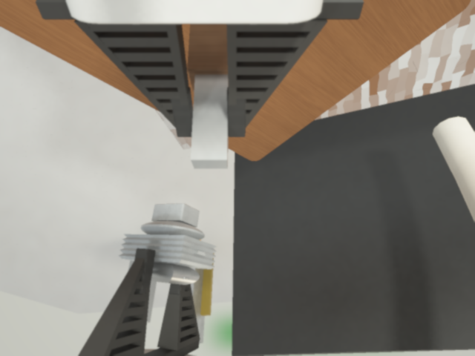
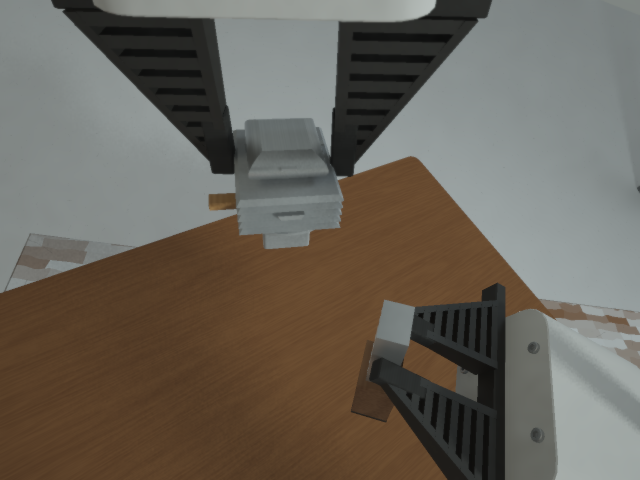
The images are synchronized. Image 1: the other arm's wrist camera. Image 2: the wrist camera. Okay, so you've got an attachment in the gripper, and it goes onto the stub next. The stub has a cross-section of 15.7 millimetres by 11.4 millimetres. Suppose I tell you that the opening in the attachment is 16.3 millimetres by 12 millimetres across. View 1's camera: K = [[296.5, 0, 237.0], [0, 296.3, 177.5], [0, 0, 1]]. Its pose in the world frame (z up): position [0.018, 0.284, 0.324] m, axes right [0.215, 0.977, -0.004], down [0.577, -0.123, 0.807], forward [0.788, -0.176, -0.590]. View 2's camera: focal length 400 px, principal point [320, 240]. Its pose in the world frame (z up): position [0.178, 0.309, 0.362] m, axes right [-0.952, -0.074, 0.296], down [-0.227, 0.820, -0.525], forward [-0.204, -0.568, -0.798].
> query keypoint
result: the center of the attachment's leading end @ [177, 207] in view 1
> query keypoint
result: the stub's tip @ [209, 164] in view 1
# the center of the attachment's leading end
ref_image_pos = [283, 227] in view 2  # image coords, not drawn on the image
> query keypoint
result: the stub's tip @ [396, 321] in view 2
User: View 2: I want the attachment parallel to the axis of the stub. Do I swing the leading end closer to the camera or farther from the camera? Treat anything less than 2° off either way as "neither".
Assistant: Farther
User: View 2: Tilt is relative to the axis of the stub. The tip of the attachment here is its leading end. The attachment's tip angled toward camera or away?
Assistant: toward
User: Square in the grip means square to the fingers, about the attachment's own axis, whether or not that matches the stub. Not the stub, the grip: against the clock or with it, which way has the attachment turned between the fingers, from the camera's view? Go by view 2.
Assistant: against
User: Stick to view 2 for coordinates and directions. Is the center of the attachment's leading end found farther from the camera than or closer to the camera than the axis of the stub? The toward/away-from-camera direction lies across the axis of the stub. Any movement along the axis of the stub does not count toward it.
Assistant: Farther
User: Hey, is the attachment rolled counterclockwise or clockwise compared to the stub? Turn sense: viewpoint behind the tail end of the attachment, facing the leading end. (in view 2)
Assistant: Counterclockwise
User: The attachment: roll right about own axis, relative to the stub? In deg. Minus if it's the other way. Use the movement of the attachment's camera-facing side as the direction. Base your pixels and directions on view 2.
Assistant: 26
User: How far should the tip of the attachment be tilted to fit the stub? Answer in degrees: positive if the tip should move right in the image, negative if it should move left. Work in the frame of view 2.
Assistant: +4°
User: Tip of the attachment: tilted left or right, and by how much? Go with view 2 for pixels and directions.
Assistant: Left by 4°
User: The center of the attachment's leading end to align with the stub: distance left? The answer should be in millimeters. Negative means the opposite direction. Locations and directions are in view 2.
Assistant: -44
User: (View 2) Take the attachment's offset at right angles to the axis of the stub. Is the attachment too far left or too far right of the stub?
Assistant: left
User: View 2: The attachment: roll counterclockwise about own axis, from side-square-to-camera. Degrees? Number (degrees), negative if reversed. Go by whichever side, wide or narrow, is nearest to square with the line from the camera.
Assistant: 6
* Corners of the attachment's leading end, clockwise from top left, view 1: [153, 204], [183, 202], [200, 211], [171, 211]
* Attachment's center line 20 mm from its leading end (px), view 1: [171, 241]
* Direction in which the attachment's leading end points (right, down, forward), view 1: [0.10, -0.93, 0.35]
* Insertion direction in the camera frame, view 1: [0.00, -0.95, 0.31]
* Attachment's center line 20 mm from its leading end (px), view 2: [283, 189]
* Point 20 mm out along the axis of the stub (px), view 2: [405, 293]
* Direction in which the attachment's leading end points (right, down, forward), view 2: [-0.07, 0.68, 0.73]
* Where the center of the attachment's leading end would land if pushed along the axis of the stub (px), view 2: [285, 241]
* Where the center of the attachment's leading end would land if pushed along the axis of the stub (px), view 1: [178, 193]
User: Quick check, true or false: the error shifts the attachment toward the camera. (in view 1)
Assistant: False
